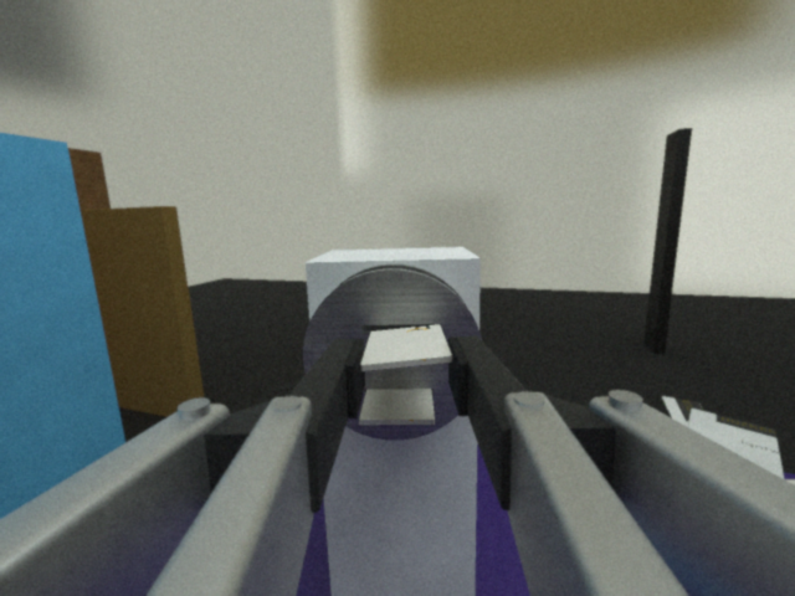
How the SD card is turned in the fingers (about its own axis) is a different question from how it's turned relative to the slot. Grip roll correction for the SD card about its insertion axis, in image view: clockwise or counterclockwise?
clockwise

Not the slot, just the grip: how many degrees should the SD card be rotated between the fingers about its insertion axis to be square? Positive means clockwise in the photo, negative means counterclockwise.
5°

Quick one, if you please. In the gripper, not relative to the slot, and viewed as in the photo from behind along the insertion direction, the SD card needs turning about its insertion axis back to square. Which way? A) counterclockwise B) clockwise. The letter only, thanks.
B

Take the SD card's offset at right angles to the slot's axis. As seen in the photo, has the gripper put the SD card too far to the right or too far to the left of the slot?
It has put it too far to the right.

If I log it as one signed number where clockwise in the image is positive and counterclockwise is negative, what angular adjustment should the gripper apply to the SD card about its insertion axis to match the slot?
5°

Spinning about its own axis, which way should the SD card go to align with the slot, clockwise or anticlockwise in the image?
It should go clockwise.

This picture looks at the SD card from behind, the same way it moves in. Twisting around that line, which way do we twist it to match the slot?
Clockwise.

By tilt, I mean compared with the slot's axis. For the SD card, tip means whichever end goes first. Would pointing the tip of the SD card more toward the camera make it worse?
No
